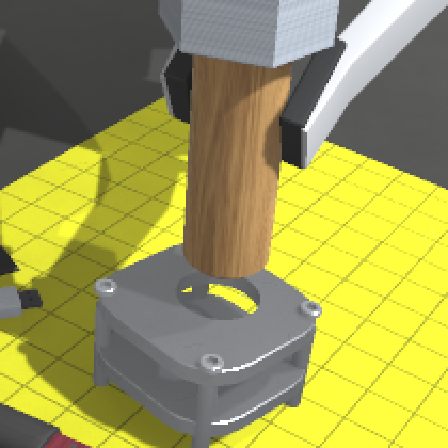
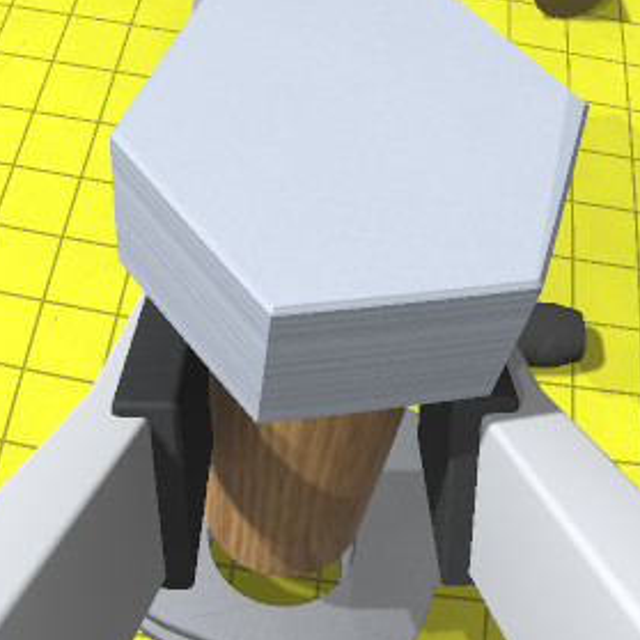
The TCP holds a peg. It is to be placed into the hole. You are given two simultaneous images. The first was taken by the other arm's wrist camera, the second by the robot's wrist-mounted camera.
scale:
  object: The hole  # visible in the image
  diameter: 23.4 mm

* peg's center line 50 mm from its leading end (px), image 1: (240, 91)
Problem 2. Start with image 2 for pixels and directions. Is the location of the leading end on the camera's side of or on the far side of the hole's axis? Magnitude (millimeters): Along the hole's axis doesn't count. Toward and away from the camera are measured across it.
0 mm
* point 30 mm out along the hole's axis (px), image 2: (299, 472)
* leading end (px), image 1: (225, 257)
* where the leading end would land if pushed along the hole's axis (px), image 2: (276, 531)
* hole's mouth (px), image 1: (218, 294)
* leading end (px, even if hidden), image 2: (282, 507)
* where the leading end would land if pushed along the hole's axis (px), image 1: (220, 296)
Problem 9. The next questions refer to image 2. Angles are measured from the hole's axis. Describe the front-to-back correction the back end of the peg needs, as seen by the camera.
Leaning toward the camera
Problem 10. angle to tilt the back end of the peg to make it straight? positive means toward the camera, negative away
+4°
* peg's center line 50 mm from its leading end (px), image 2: (318, 333)
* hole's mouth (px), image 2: (282, 535)
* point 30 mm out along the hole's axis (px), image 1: (229, 200)
